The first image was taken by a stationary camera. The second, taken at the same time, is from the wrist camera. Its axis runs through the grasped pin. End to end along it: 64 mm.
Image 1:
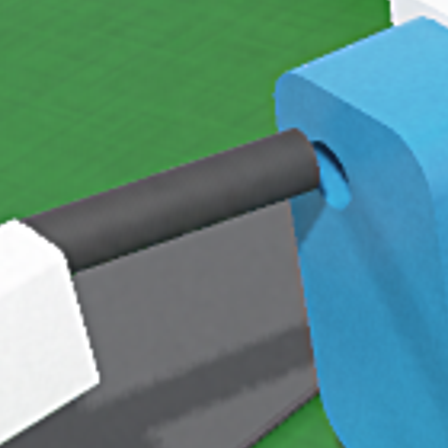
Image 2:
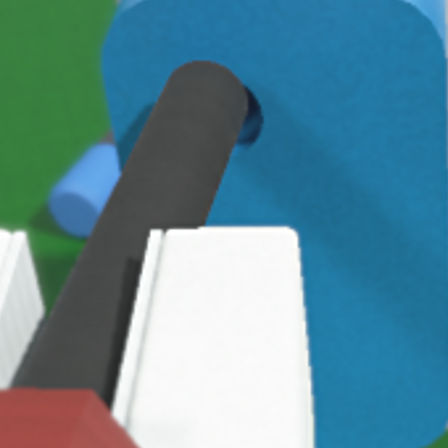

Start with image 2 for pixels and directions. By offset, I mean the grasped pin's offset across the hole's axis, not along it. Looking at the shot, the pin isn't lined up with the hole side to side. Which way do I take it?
Right
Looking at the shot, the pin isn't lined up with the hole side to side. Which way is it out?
Left
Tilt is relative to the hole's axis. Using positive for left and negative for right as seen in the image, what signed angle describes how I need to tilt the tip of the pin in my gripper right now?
4°
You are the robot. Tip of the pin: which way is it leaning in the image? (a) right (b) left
a
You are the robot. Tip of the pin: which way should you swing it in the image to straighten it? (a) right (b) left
b
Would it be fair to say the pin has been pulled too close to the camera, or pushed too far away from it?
pulled
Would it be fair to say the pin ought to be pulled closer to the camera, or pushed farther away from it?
pushed
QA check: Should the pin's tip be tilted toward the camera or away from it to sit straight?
The tip should be tilted 2° toward the camera.
